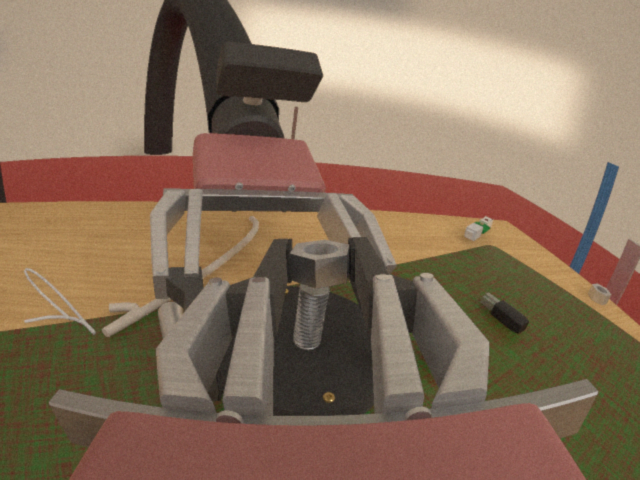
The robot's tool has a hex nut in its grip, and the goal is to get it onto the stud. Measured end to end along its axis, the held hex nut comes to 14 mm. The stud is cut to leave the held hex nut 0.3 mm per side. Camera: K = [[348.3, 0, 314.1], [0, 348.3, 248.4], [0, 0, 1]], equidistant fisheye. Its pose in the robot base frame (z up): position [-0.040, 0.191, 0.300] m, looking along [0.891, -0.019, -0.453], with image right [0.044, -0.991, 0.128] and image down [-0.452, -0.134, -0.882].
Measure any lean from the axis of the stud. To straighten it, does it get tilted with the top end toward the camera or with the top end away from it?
Top toward
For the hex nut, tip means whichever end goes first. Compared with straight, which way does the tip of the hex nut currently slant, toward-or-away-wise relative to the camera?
Toward the camera
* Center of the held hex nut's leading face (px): (321, 276)
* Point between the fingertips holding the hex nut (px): (320, 254)
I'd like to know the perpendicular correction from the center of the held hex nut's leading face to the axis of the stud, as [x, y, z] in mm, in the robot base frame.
[9.7, 1.7, 0.0]
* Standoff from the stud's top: 13 mm
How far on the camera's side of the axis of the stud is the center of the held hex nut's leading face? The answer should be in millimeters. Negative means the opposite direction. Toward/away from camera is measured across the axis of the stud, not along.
10
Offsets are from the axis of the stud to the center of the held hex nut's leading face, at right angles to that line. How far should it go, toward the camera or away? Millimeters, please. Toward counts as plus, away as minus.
-10 mm
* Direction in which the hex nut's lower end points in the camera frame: [0.03, 0.95, 0.31]
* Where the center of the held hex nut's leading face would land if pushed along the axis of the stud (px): (317, 297)
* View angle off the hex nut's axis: 67°
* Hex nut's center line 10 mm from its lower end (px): (320, 256)
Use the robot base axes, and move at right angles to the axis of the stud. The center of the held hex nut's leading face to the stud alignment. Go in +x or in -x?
+x
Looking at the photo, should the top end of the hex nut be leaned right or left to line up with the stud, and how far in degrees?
Right, 10°
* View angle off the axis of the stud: 57°
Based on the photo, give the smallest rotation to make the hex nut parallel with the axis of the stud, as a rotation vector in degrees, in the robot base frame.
[9, -8, 0]
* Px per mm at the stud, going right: 1.9
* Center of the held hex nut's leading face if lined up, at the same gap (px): (318, 265)
